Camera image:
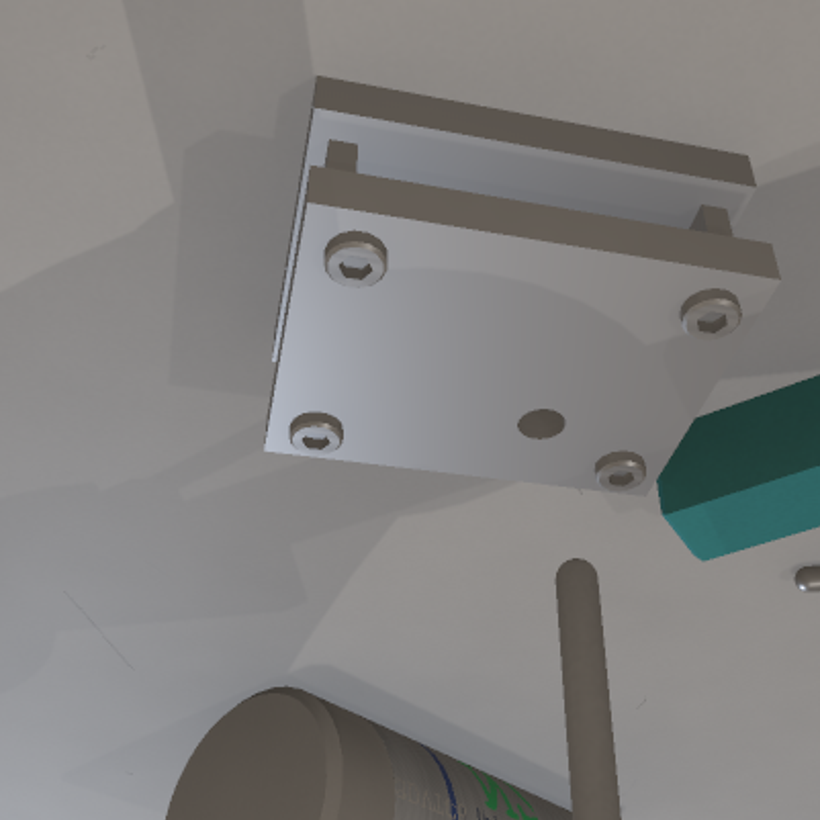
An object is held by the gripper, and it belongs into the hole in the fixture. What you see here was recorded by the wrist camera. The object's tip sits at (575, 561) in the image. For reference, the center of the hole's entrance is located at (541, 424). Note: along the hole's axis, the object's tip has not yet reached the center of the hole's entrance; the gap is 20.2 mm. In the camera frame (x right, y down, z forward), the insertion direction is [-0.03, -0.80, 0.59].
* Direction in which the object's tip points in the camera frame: [-0.02, -0.81, 0.59]
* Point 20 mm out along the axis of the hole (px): (554, 571)
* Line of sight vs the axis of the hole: 52 degrees
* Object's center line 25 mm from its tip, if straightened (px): (598, 791)
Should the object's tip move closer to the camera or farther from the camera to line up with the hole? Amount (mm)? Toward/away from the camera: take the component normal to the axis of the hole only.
Farther, 1.8 mm
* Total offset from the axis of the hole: 2.9 mm
